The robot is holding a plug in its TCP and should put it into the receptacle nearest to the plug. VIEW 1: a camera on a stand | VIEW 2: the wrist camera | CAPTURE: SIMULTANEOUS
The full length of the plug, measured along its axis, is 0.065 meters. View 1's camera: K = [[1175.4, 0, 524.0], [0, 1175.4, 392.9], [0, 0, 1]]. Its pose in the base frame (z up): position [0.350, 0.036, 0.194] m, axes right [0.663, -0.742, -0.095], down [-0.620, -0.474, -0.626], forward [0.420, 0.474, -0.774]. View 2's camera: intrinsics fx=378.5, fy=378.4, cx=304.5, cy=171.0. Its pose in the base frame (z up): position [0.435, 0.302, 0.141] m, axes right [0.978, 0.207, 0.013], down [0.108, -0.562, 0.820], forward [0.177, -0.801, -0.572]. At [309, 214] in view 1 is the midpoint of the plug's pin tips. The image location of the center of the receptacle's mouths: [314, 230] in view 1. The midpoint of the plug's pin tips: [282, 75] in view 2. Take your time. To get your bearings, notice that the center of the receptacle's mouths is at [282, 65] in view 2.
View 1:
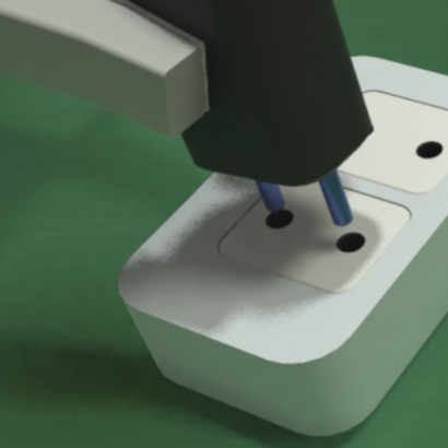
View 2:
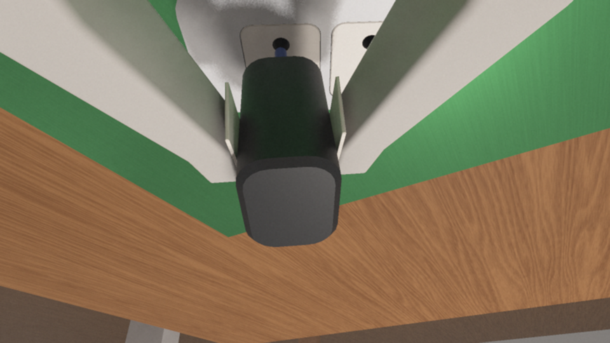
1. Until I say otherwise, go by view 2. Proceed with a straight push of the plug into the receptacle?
Not yet. Tilt the plug's back end 3 degrees left and 9 degrees farther from the camera, pivoting on its tip. Then push it straight in.
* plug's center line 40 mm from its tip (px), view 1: [244, 42]
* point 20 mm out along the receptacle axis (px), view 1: [291, 158]
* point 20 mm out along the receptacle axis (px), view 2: [281, 103]
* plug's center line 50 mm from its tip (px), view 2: [288, 171]
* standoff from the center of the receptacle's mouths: 5.0 mm
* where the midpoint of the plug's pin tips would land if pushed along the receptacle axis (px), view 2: [282, 66]
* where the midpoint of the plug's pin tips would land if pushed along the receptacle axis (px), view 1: [315, 231]
